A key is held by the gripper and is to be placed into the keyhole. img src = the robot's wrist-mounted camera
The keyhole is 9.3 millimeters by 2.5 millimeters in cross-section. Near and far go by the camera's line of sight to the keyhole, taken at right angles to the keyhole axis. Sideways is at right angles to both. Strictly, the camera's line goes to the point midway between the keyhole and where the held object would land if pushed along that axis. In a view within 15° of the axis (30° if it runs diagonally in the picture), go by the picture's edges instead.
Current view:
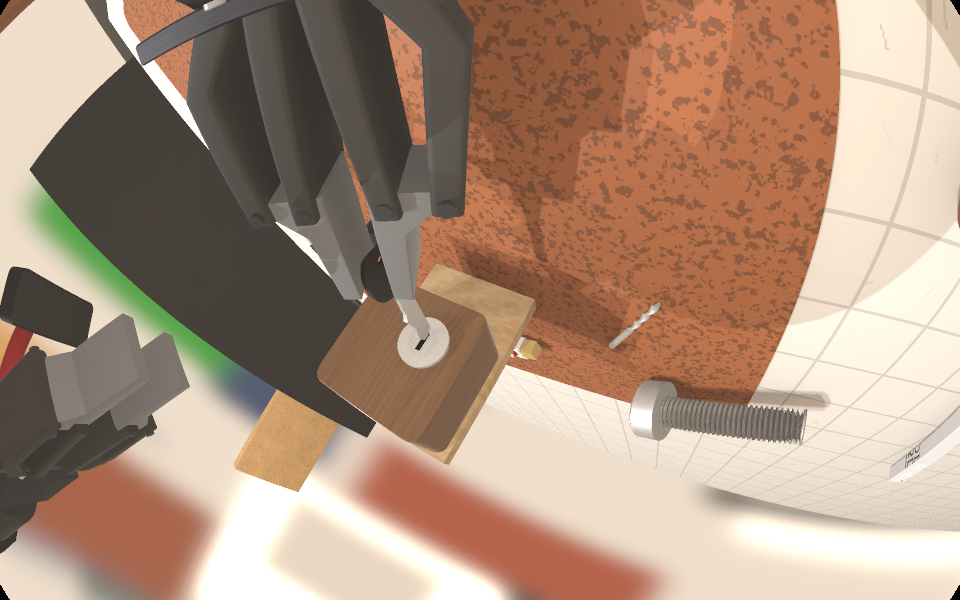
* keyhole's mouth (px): (422, 341)
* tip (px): (424, 336)
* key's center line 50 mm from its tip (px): (378, 257)
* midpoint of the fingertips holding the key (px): (383, 272)
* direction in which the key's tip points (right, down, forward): [0.19, 0.61, 0.77]
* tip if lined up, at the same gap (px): (421, 339)
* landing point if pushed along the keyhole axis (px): (425, 338)
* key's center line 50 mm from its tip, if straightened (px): (376, 271)
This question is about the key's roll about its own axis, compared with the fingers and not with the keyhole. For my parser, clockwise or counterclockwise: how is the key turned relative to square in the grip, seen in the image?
clockwise
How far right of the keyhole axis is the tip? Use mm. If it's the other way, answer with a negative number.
1.9
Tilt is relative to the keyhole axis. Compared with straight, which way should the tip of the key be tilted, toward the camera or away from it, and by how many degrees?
Away from the camera, 6°
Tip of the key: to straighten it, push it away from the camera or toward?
Away
